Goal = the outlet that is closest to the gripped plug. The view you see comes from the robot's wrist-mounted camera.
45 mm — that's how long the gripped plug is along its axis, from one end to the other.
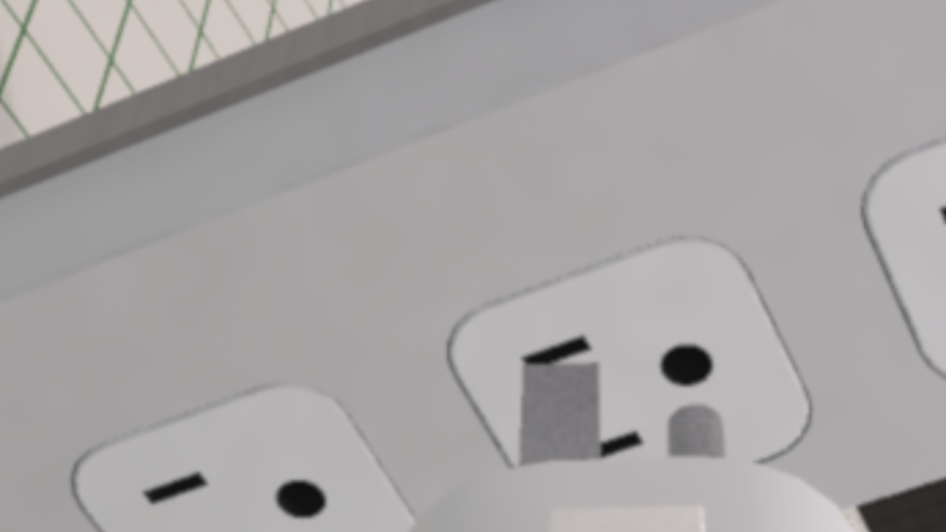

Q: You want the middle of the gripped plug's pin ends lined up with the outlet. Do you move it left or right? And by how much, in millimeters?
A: 0 mm
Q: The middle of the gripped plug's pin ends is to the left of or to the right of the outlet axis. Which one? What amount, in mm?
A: 0 mm
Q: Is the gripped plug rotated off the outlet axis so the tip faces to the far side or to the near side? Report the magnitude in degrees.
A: Near side, 2°
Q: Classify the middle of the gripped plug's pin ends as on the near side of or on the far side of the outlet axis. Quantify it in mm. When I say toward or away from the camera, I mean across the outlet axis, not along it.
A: Near side, 13 mm
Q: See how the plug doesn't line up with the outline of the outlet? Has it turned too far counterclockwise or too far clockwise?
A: clockwise
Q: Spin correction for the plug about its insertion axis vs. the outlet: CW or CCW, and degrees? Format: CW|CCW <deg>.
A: CCW 22
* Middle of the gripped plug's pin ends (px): (625, 424)
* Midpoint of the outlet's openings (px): (631, 384)
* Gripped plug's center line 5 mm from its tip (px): (626, 463)
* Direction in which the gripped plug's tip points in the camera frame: [-0.01, -0.60, 0.80]
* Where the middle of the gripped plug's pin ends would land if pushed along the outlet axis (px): (626, 272)
